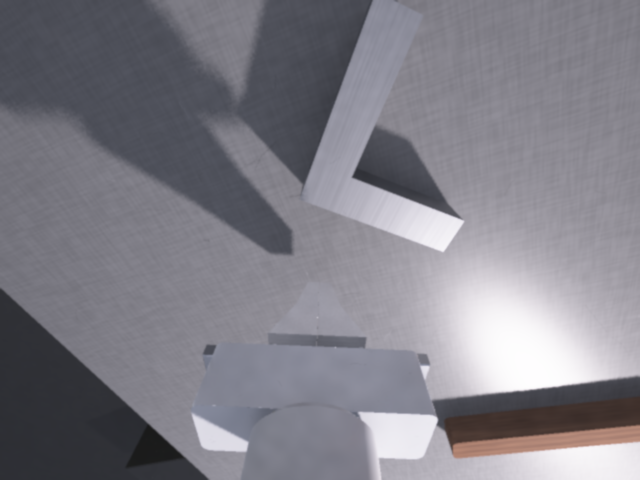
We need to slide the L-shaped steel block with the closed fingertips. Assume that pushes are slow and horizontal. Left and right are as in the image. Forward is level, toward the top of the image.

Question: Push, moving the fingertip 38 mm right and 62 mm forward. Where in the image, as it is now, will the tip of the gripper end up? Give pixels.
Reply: (404, 183)

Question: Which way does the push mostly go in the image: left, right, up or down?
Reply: up

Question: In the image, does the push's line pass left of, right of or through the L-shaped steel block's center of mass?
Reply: Right of it

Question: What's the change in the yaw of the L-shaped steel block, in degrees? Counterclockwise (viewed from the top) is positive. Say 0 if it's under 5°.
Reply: 26

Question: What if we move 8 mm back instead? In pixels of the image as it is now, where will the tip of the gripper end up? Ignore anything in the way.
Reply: (318, 303)

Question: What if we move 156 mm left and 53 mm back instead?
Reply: (76, 353)

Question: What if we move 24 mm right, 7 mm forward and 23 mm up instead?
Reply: (369, 313)

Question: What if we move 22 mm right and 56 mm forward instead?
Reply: (367, 195)
